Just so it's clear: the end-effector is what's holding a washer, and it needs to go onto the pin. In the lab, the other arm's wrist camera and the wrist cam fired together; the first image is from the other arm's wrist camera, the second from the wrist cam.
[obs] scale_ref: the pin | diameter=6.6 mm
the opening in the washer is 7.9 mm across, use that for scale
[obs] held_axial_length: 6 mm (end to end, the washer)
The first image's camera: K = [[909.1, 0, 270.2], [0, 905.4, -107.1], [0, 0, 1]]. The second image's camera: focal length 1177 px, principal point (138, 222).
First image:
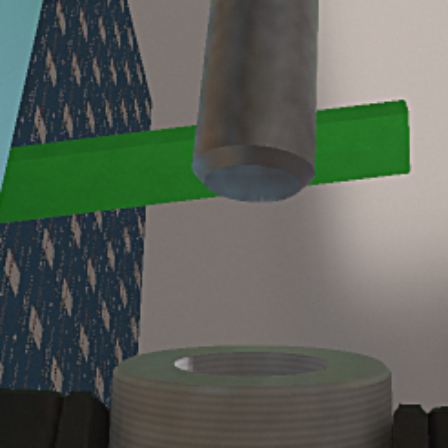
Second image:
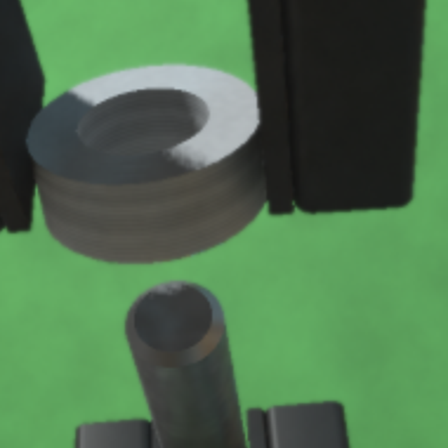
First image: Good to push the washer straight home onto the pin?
No. Swing the washer's tail end 3° left and 20° toward the camera, pivoting on its leading end. Shift the washer 0.6 mm left and 3.7 mm toward the camera. Then guide it straight on.
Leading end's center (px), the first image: (252, 363)
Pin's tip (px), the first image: (252, 184)
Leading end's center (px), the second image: (156, 199)
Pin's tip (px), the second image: (173, 317)
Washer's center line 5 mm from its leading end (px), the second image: (144, 128)
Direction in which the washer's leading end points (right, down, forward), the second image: [0.14, 0.82, 0.55]
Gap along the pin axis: 7.8 mm
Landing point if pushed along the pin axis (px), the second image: (171, 268)
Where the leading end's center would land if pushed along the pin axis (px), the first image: (261, 210)
